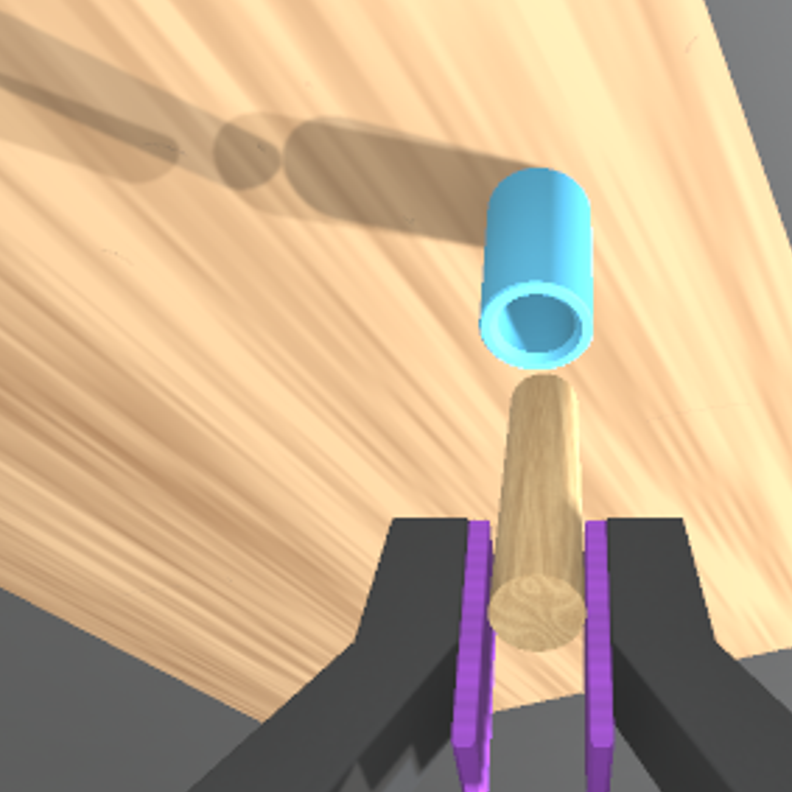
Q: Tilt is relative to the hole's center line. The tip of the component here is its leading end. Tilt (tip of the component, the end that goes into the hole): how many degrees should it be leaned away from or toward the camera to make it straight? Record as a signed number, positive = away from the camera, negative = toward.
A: -22.0°
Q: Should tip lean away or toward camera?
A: toward
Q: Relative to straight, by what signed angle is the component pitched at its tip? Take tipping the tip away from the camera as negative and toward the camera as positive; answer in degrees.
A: -22.0°
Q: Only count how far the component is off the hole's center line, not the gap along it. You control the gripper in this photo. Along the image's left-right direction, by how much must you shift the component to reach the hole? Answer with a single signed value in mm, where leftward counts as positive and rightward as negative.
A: +1 mm
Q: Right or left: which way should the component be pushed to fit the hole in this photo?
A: It should be pushed to the left.
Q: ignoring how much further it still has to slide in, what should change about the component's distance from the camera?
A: make it closer
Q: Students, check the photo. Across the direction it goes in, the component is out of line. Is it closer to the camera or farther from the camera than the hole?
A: Farther
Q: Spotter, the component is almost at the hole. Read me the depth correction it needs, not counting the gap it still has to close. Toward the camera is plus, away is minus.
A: +3 mm
